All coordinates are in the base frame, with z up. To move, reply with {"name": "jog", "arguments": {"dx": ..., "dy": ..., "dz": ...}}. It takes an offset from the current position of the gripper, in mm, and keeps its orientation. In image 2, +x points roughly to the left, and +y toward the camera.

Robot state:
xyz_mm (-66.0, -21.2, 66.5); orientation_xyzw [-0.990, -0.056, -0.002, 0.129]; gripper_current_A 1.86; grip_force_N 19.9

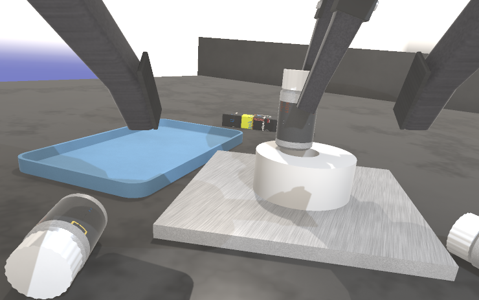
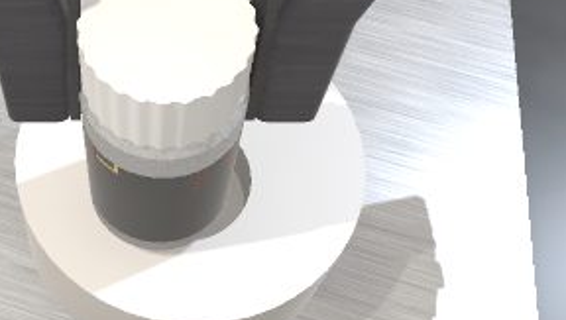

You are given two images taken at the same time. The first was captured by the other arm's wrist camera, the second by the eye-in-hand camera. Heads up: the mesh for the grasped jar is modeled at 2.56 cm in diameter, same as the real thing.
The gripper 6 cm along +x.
{"name": "jog", "arguments": {"dx": 60.0, "dy": 0.0, "dz": 0.0}}
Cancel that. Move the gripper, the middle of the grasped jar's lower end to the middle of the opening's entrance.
{"name": "jog", "arguments": {"dx": -3.9, "dy": -4.5, "dz": -1.6}}
